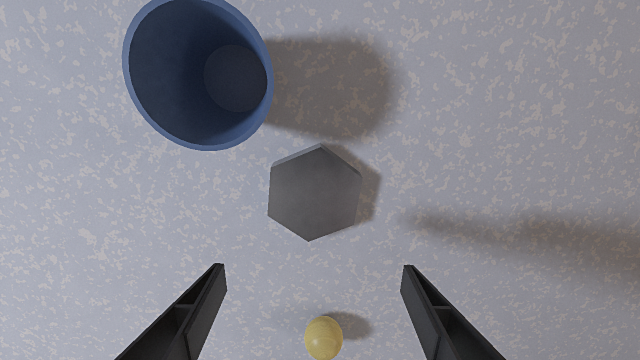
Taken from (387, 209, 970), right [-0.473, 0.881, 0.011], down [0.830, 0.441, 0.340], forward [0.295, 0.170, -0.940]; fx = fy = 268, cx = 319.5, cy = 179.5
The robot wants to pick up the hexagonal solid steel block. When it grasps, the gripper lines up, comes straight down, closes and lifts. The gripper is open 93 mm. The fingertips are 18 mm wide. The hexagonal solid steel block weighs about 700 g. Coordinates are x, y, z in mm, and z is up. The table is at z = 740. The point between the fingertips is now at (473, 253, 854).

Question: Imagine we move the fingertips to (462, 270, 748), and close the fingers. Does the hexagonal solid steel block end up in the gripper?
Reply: No

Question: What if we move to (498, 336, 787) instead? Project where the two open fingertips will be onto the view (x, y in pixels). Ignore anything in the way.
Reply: (332, 281) and (441, 282)

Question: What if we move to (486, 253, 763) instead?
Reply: (254, 216) and (361, 217)
